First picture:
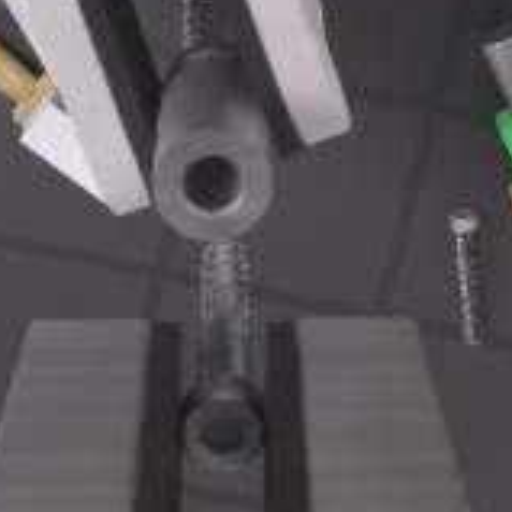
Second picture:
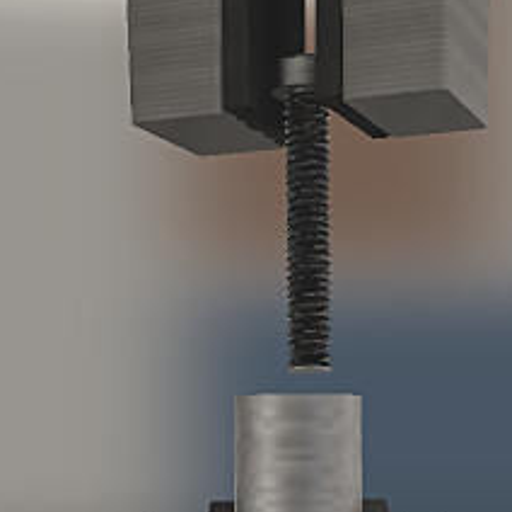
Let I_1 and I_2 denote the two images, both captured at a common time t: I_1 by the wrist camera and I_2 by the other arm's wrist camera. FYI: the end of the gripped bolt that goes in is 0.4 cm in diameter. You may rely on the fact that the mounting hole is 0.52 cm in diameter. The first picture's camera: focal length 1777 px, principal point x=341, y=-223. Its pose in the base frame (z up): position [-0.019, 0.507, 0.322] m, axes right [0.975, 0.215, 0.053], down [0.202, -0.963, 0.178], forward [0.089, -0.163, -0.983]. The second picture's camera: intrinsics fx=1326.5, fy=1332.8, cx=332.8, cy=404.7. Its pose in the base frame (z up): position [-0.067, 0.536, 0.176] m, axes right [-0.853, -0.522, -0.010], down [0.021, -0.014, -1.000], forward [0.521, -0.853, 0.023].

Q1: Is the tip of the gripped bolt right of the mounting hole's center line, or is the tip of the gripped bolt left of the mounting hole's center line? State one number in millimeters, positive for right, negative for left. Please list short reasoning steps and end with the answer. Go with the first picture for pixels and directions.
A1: Leading end at x=224, y=260, mounting hole at x=212, y=185
Gap along the axis ≈ 2.4 mm
Pushed straight in, it lands at x=225, y=247
Its miss has a component of 14.0 px right
Scale that way ≈ 11.72 px/mm
Offset = 14.0 / 11.72 = 1.2 mm
Answer: 1.2

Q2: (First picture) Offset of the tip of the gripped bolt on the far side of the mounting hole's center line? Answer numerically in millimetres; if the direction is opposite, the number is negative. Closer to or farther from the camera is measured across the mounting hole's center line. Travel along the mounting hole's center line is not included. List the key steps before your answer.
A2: The first picture: leading end at x=224, y=260, mounting hole at x=212, y=185
The second picture: leading end at x=309, y=371, mounting hole at x=297, y=397
Let g be the gap along the axis, d the offset away from the first picture's camera, and s the offset to the right in the first picture
s ≈ 1.2 mm
In the first picture it looks 6.1 mm out along the axis: 0.41 g + 0.91 d - 0.01 s = 6.1
In the second picture it looks 2.1 mm out along the axis: 1.0 g - 0.04 d - 0.02 s = 2.1
Solving: g = 2.4 mm, d = 5.7 mm
Answer: 5.7
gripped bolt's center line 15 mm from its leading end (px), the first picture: x=223, y=350
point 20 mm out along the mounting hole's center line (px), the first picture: x=208, y=298
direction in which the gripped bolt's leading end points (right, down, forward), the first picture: [-0.06, -0.20, 0.98]
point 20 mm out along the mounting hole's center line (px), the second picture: x=295, y=149
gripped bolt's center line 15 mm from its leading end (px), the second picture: x=308, y=195
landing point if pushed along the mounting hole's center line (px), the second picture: x=309, y=400
